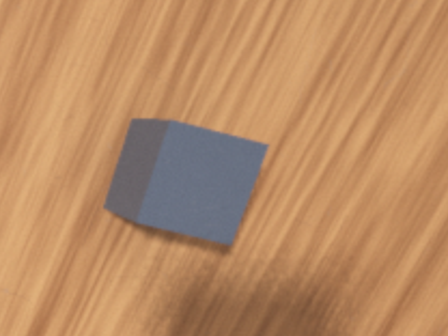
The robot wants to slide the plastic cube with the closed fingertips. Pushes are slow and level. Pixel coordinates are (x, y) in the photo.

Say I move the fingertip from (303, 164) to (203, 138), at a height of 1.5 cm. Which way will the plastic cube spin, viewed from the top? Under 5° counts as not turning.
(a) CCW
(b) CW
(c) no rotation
a
